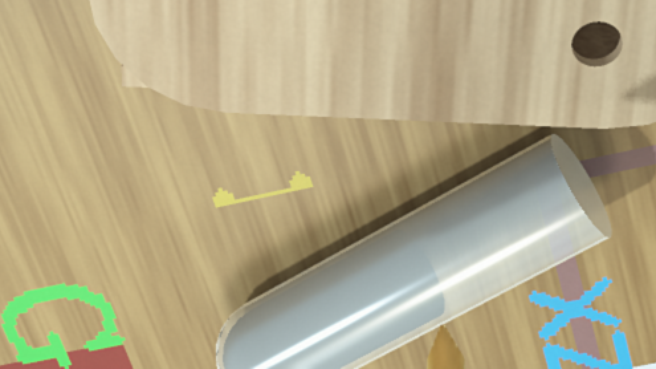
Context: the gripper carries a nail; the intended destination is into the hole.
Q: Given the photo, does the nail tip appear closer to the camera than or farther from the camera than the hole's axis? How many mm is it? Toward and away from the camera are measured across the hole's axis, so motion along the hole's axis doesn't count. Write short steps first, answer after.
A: Tip at [442, 326], hole at [596, 44]
Gap along the axis ≈ 36.6 mm
Pushed straight in, it lands at [435, 145]
Its miss has a component of 78.8 px farther from the camera
Scale that way ≈ 7.07 px/mm
Offset = 78.8 / 7.07 = 11.1 mm
Answer: 11.1 mm farther
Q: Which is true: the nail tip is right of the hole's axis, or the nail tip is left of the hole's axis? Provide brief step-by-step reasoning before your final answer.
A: Tip at [442, 326], hole at [596, 44]
Gap along the axis ≈ 36.6 mm
Pushed straight in, it lands at [435, 145]
Its miss has a component of 174.8 px left
Scale that way ≈ 8.13 px/mm
Offset = 174.8 / 8.13 = 21.5 mm
Answer: left
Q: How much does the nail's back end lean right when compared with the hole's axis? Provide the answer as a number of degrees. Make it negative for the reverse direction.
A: +2
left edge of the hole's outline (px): [571, 47]
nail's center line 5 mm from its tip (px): [445, 357]
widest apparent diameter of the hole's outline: 51 px
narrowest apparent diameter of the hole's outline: 45 px
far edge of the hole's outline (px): [599, 66]
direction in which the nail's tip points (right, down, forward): [0.03, -0.43, 0.90]
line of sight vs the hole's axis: 28°
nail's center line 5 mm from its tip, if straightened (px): [443, 357]
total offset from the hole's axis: 24.2 mm
